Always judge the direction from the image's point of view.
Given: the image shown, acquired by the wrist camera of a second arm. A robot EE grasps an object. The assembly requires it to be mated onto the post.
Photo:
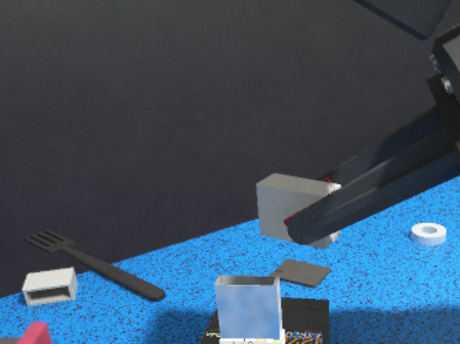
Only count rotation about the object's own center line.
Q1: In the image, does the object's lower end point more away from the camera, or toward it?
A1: Away

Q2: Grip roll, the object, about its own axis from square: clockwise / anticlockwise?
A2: Clockwise
